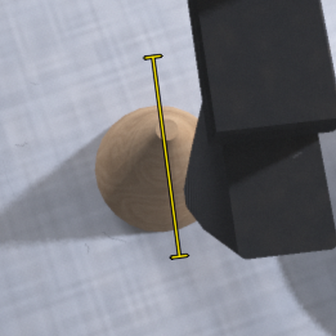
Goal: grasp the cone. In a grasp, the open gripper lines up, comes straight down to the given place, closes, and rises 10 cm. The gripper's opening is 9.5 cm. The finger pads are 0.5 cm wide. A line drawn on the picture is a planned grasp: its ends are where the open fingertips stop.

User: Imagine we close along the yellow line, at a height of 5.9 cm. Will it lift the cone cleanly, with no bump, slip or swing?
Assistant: Yes.
